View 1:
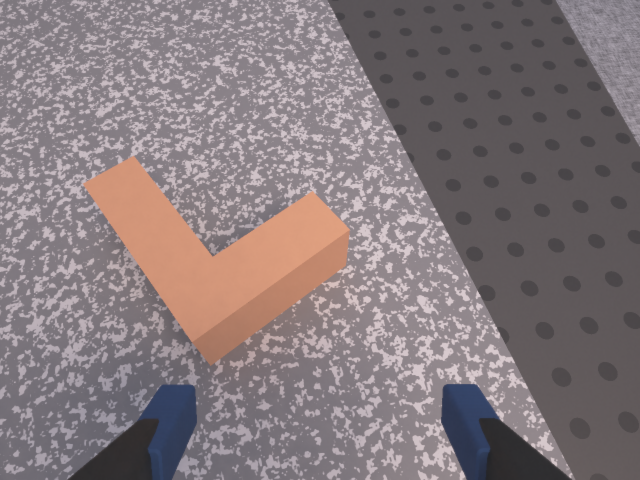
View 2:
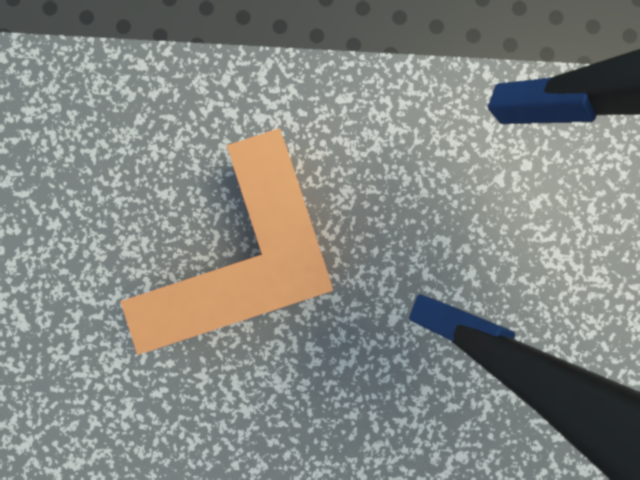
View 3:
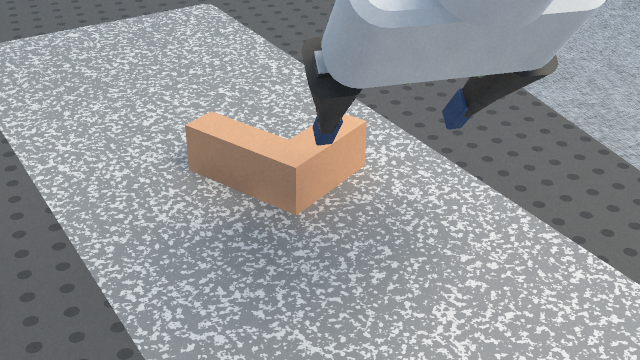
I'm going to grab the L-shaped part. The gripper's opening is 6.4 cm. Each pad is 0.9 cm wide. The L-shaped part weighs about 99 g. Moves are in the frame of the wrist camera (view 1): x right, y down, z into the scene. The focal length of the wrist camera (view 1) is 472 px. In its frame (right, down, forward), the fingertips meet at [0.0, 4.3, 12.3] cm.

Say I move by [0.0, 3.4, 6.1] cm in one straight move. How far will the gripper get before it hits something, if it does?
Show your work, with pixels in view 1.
Path of the gripper's tip: [319, 404] to [319, 436]
Height above the table: 6.8 cm to -0.2 cm
After 6.5 cm, a finger hits the table at [215, 448].
Answer: About 6.5 cm

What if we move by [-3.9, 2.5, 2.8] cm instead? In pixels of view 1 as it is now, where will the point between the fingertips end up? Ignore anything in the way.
[196, 452]

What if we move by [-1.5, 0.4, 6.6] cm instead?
[282, 355]

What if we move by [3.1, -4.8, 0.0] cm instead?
[438, 221]

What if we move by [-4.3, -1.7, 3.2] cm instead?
[189, 319]

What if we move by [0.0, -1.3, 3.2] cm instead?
[319, 331]

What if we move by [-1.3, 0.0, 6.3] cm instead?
[285, 348]

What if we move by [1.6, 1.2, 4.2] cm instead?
[365, 397]
